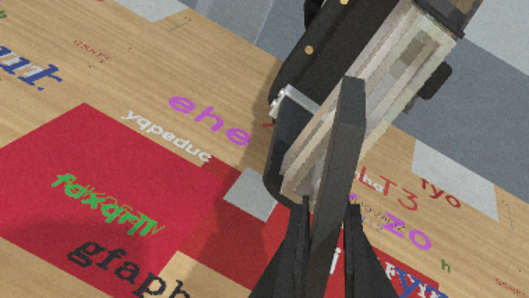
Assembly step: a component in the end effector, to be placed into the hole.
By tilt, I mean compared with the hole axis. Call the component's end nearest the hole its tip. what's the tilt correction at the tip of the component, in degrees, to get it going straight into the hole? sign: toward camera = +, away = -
-3°
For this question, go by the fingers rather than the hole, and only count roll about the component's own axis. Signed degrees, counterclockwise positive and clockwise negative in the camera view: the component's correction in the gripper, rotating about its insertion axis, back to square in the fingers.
12°
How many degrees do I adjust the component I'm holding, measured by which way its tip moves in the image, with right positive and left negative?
-2°
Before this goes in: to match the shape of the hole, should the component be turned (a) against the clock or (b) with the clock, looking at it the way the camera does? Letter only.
b
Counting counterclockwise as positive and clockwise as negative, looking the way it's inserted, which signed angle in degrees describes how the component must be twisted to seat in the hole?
-25°
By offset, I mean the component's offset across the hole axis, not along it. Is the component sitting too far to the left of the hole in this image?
Yes
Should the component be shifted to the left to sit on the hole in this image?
No
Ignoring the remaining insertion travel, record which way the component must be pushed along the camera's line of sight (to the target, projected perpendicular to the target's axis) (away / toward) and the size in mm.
Toward, 14.3 mm
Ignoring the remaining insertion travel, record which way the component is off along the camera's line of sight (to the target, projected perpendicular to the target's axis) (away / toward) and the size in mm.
Away, 14.3 mm
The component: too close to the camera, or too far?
Too far
